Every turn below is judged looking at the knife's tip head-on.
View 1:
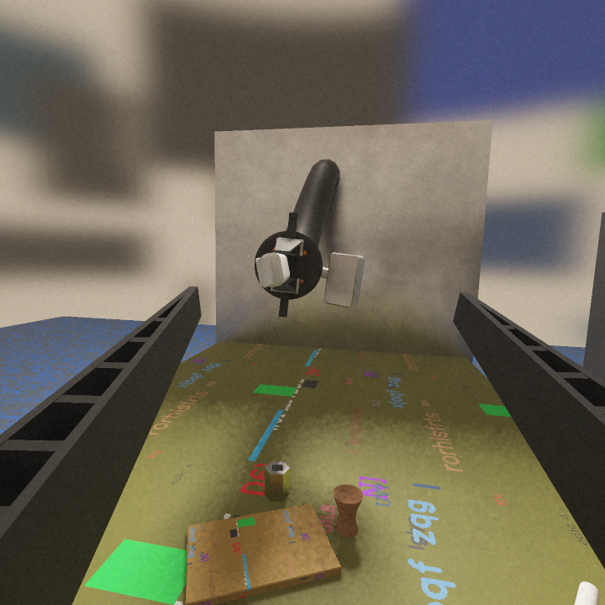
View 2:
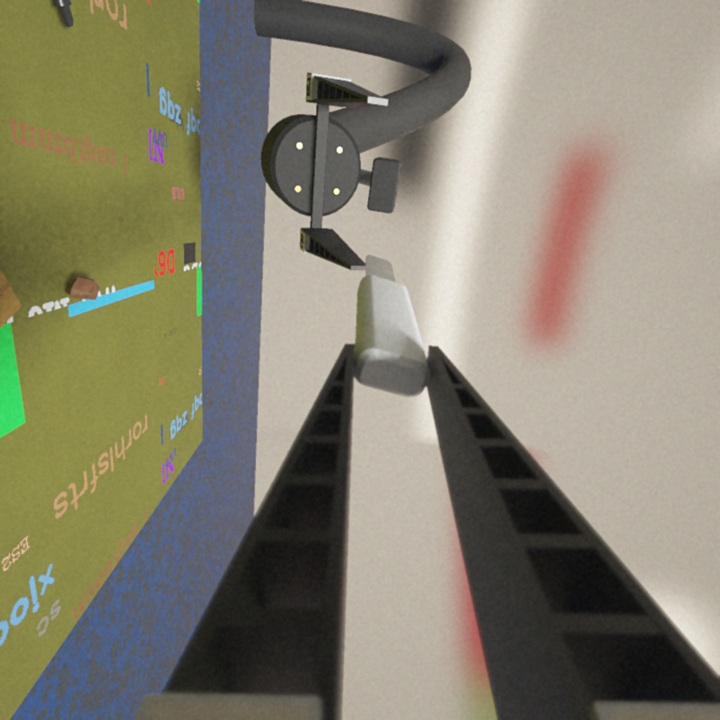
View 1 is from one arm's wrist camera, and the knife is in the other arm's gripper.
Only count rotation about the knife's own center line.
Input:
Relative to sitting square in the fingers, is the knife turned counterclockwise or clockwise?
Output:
Counterclockwise

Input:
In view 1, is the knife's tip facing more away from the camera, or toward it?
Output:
Toward
